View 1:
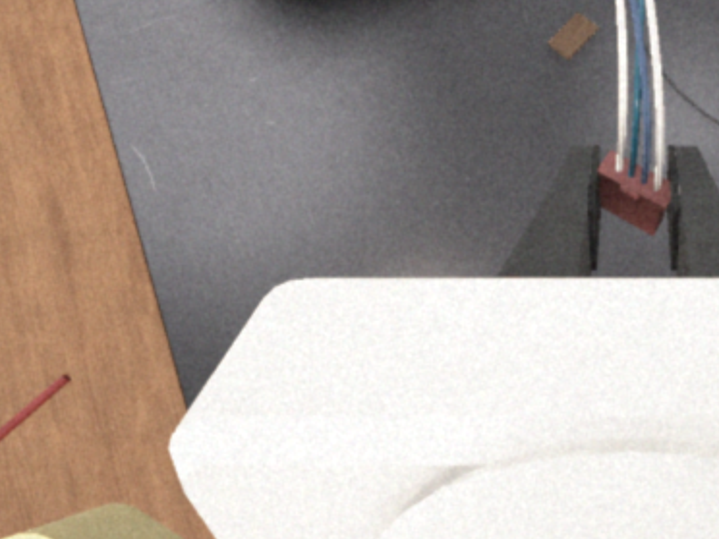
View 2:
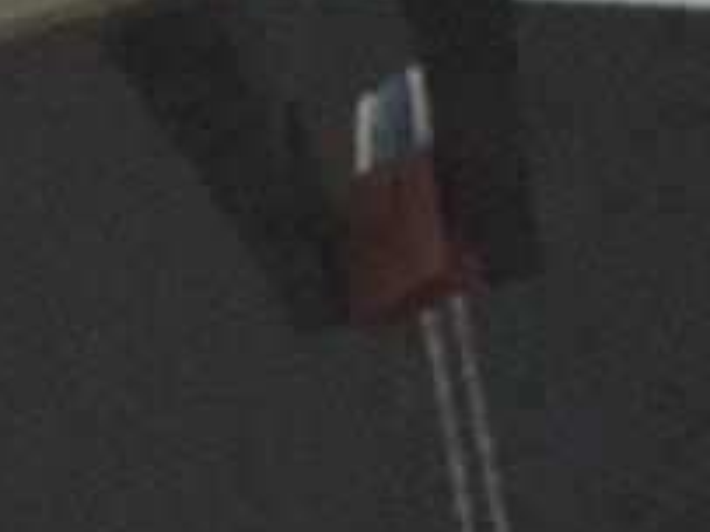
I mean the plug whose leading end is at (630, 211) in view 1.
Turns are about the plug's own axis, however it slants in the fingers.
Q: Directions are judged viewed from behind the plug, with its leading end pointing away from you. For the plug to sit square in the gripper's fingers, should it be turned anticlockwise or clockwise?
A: Anticlockwise

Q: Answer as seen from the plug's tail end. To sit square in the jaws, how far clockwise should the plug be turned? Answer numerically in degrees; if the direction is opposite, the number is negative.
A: -29

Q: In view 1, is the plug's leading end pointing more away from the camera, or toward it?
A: Away

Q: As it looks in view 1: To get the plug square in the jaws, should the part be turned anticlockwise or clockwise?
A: Anticlockwise

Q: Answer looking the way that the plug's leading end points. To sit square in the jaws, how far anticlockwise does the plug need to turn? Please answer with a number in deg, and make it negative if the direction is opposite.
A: 29

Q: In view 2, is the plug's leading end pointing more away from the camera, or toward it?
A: Toward
